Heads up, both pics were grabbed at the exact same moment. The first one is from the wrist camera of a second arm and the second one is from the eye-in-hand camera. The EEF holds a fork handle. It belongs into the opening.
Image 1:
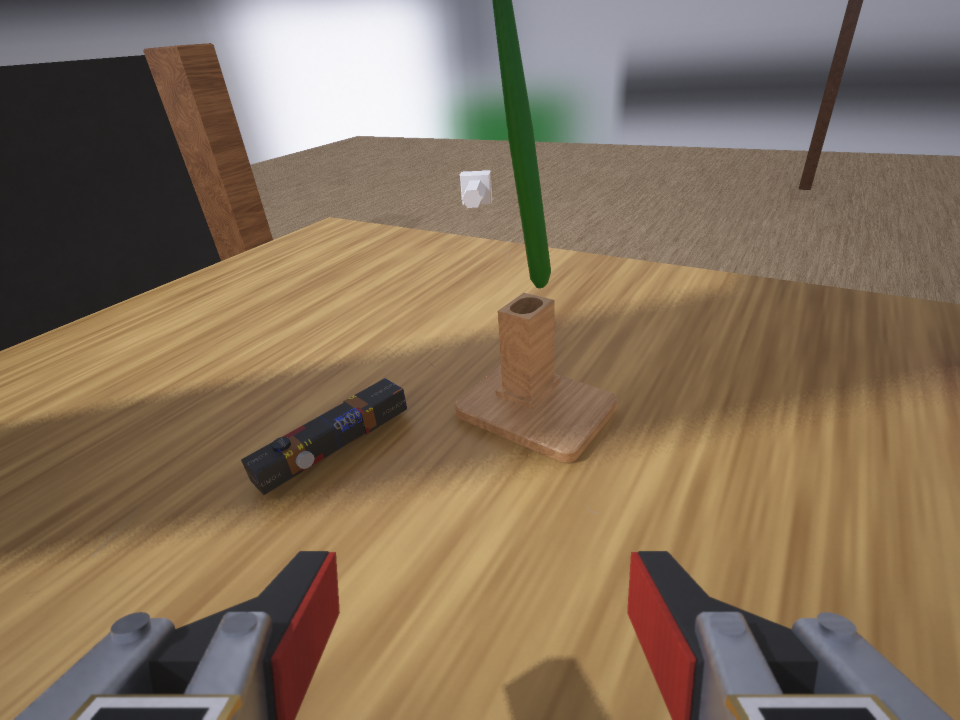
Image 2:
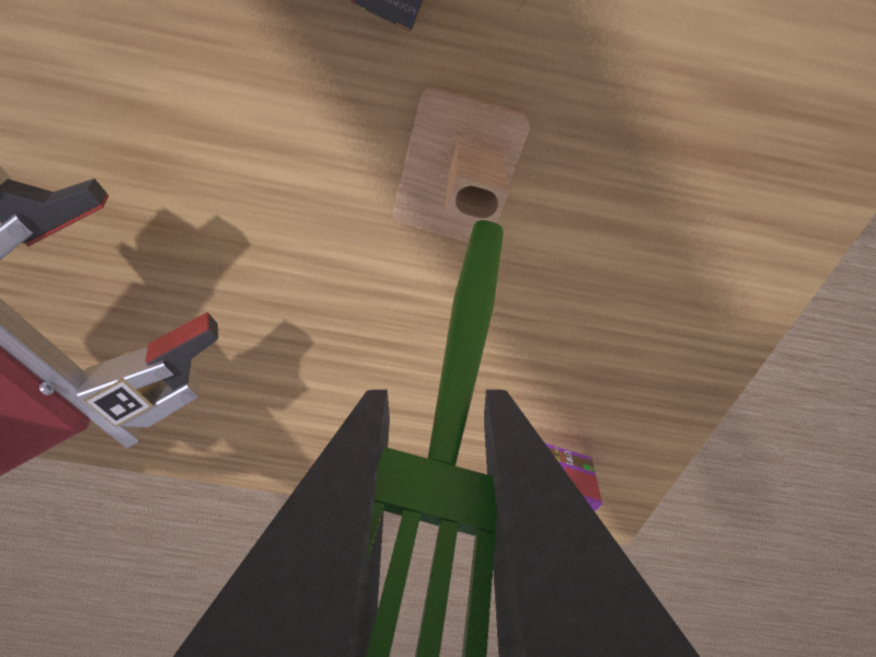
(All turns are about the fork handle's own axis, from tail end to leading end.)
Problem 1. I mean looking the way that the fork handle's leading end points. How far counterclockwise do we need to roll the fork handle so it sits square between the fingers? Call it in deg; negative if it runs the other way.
12.0
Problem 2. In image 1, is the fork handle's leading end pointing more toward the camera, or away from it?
Away
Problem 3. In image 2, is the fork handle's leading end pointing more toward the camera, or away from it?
Away
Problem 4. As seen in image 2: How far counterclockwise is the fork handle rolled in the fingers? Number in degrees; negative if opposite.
-12.0
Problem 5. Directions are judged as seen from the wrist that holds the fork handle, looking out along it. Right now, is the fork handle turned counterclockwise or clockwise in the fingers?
Clockwise
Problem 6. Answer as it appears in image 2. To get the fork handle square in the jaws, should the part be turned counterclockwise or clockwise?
Counterclockwise
